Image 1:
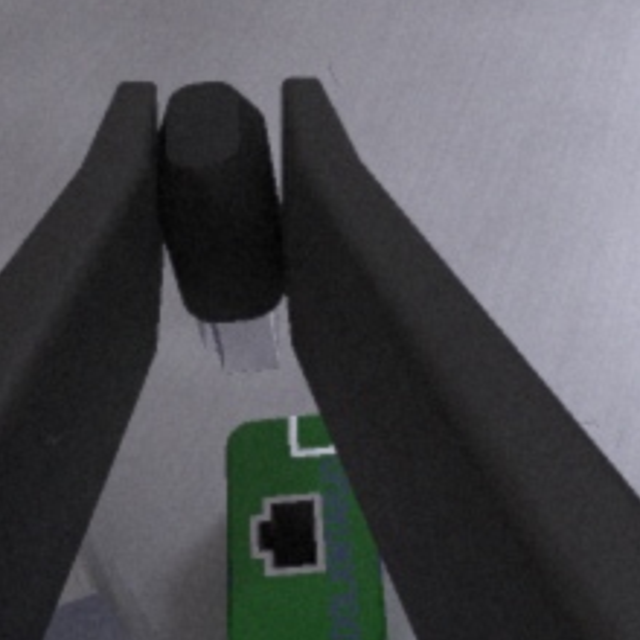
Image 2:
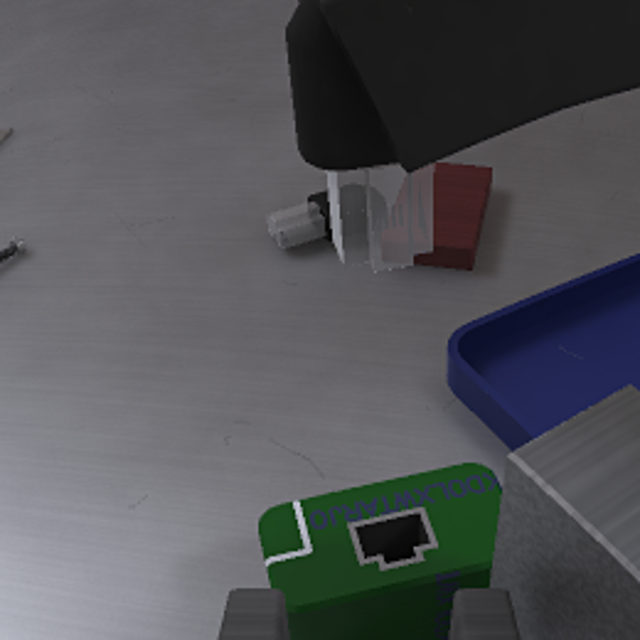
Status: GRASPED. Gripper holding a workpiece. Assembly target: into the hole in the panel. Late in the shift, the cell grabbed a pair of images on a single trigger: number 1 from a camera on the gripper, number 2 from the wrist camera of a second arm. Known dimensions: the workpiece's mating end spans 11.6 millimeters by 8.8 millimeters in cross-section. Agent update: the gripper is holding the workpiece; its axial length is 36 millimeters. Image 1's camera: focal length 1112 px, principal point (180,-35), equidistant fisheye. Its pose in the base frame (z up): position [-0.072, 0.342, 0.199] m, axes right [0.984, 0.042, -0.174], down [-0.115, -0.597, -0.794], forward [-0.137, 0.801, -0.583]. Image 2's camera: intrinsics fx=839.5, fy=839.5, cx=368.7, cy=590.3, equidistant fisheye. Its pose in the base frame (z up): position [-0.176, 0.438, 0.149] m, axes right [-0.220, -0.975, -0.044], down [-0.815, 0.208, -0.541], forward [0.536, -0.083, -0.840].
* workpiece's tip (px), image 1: (250,332)
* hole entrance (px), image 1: (293,534)
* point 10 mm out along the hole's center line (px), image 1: (287,509)
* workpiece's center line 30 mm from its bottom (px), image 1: (212,166)
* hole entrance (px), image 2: (392,535)
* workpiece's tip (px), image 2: (382,246)
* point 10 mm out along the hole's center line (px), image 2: (391,500)
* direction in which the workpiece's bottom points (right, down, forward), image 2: [0.04, 0.54, 0.84]
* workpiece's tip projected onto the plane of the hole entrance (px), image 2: (393,531)
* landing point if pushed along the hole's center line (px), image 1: (298,535)

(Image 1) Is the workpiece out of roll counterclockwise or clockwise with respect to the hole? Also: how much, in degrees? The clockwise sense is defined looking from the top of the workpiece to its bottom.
0°

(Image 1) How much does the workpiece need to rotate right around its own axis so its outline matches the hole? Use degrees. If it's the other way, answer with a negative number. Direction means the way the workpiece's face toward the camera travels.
0

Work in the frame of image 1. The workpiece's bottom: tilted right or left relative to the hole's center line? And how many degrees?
0°

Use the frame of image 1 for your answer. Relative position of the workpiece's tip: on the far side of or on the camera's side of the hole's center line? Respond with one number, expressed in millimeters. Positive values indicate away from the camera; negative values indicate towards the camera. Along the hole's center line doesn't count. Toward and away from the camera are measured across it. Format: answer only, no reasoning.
-0.4

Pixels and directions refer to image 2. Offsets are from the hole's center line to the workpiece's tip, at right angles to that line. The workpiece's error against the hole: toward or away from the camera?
Away

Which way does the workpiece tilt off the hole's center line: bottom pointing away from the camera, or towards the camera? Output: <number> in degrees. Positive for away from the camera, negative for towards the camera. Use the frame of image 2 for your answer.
0
